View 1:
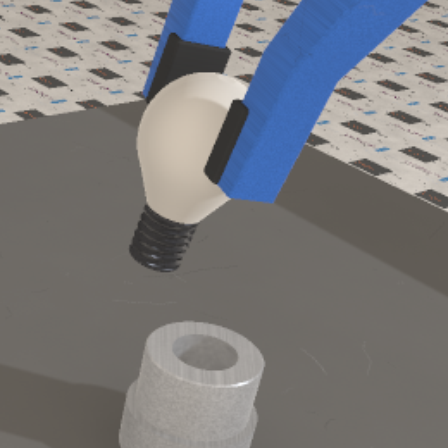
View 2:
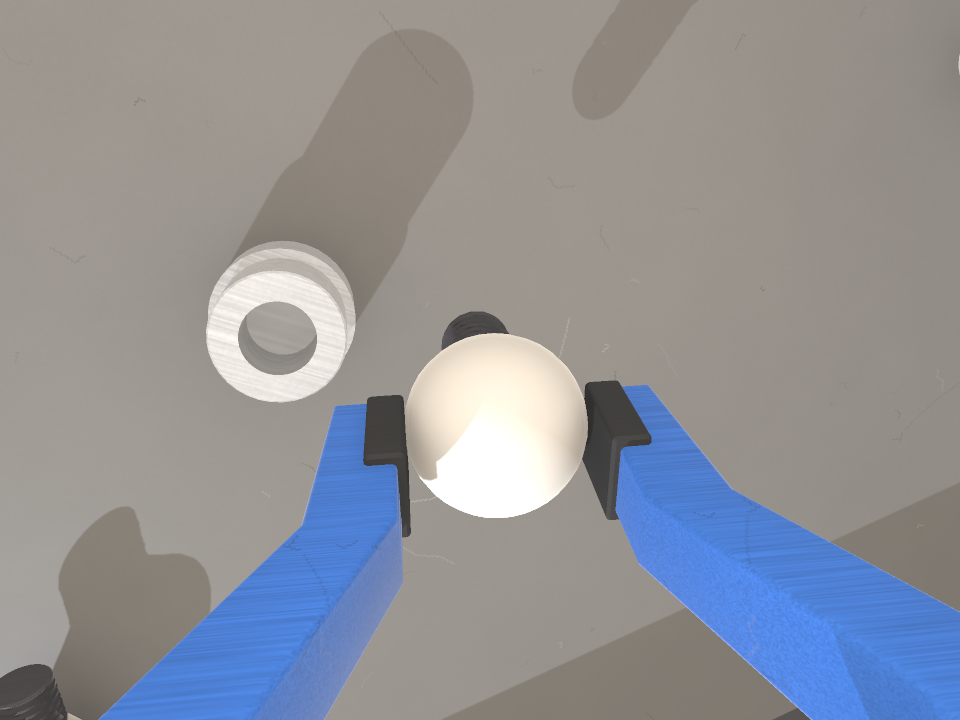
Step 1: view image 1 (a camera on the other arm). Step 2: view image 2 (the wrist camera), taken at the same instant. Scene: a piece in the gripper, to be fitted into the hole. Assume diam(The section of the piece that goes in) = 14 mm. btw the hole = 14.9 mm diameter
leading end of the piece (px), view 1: [153, 258]
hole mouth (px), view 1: [205, 352]
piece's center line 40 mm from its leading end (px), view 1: [216, 105]
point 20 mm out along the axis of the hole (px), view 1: [224, 271]
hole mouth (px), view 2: [278, 338]
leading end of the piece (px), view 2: [475, 341]
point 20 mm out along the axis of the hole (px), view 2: [269, 370]
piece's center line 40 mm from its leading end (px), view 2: [502, 454]
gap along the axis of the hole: 3 mm
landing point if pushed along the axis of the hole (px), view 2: [472, 337]
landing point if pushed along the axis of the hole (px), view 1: [151, 268]
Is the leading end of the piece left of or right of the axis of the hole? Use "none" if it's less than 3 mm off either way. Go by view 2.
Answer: right
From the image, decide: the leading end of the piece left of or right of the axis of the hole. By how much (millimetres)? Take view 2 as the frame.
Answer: right, 38 mm
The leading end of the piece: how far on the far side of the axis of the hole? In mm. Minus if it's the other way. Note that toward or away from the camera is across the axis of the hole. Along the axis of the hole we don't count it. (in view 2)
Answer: 8
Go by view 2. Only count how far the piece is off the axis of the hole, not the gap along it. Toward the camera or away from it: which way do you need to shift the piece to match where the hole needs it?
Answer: Toward
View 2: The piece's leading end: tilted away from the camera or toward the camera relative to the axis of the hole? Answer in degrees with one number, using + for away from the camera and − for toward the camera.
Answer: -8
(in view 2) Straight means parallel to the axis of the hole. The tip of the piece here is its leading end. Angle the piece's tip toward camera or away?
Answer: away
